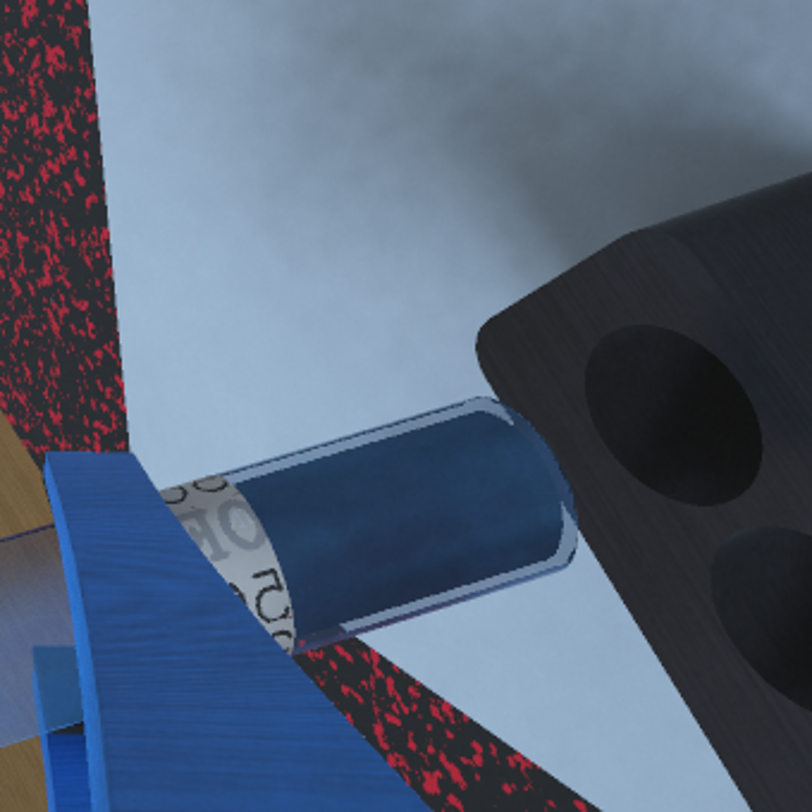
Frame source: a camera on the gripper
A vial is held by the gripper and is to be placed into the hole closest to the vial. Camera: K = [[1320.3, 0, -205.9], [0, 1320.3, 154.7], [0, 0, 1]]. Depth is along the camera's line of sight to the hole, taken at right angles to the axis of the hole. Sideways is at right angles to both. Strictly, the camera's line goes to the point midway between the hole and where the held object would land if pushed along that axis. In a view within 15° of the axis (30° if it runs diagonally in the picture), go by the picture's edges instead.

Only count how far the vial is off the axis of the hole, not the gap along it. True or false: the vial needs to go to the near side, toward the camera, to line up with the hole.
True

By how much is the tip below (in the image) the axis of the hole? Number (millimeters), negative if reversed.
0.8

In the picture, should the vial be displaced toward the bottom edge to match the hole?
No

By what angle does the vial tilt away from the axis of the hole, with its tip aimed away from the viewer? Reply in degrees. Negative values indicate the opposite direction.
-12

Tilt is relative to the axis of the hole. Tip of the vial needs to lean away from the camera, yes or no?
Yes

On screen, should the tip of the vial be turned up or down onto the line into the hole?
up

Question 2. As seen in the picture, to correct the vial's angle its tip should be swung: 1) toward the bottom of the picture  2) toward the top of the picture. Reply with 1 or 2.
2

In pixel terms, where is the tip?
(519, 481)

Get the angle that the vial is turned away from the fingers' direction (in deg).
79°

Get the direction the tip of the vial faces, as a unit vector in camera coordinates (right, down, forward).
[0.96, -0.25, 0.10]

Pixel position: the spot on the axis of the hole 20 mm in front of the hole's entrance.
(556, 459)

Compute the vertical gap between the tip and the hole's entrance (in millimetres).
25.2 mm

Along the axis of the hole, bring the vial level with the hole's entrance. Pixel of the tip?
(661, 424)
